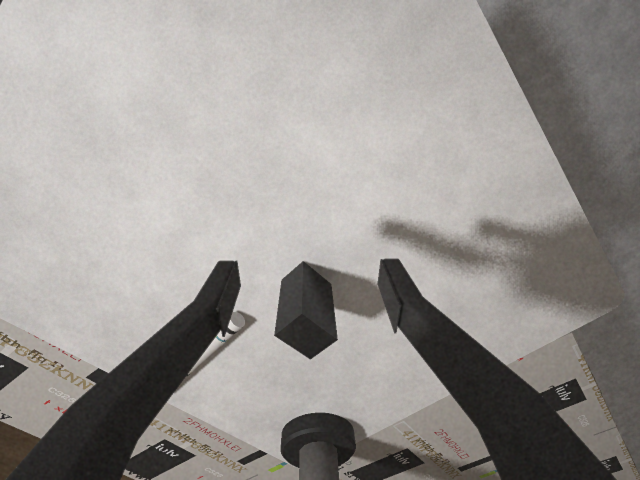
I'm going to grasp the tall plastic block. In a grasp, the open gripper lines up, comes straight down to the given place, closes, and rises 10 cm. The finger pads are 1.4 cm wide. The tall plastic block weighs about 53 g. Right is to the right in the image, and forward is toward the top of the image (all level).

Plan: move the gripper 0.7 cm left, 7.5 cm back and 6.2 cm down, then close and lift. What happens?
It's held firmly, and lifts cleanly.

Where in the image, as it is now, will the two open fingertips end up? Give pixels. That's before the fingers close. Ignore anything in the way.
(260, 309) and (343, 307)

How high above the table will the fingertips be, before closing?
3.9 cm
